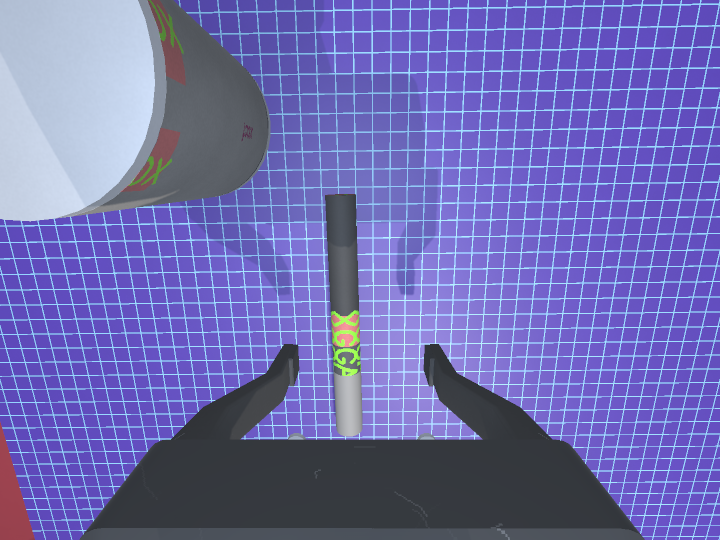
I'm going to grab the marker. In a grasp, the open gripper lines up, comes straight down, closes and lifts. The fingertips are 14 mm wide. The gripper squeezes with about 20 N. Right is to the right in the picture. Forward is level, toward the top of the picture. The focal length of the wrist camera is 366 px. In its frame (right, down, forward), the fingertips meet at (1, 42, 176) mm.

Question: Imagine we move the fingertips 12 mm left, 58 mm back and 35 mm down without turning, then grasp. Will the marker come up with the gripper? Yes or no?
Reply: Yes

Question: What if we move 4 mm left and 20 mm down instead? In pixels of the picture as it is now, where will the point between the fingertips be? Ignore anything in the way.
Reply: (353, 338)

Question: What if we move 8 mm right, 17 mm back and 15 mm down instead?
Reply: (376, 372)
